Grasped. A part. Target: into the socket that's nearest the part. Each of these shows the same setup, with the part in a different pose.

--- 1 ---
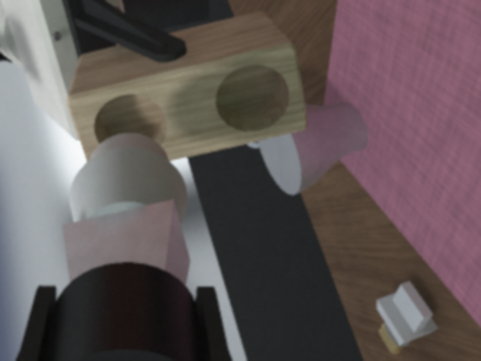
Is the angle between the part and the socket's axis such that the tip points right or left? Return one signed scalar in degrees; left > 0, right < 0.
0
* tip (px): (129, 166)
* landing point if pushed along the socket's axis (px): (130, 127)

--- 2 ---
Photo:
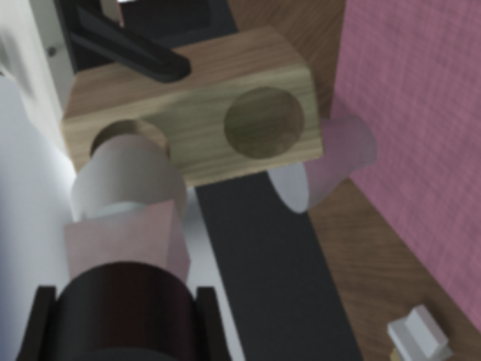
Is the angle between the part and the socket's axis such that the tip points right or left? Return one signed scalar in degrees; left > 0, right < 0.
0
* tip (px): (129, 168)
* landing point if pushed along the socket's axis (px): (130, 155)
